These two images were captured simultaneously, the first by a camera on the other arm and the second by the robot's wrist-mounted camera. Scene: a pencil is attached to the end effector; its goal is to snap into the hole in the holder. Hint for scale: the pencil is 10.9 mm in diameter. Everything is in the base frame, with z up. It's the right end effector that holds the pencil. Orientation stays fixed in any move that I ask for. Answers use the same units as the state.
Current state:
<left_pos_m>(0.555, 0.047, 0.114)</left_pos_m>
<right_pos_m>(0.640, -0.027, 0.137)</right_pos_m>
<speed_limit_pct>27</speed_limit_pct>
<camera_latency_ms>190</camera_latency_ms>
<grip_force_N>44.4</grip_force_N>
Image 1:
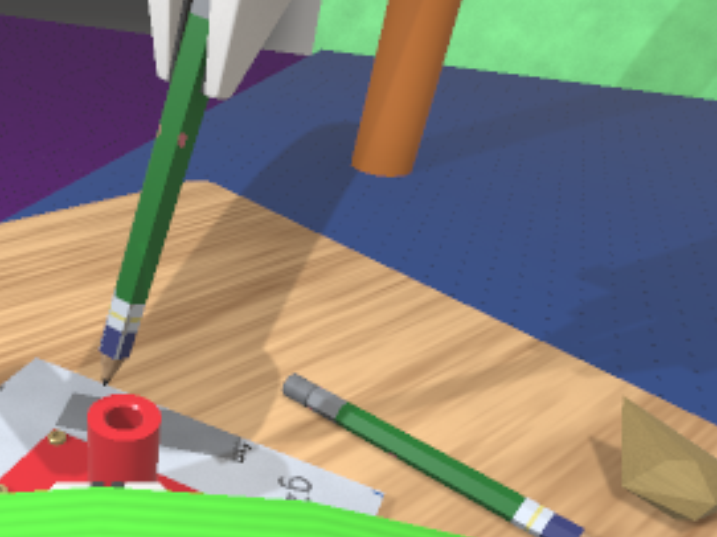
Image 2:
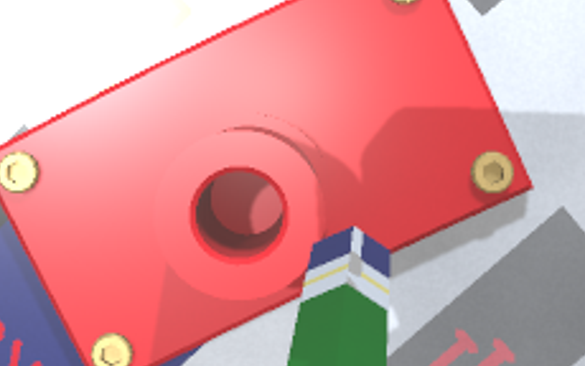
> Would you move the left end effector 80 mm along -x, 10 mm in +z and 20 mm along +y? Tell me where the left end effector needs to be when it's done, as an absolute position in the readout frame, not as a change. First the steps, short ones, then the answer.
Now at (0.555, 0.047, 0.114)
Move by (-0.080, 0.020, 0.010)
x: 0.555 - 0.080 = 0.475
y: 0.047 + 0.020 = 0.067
z: 0.114 + 0.010 = 0.124
Final answer: (0.475, 0.067, 0.124)
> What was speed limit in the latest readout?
27%
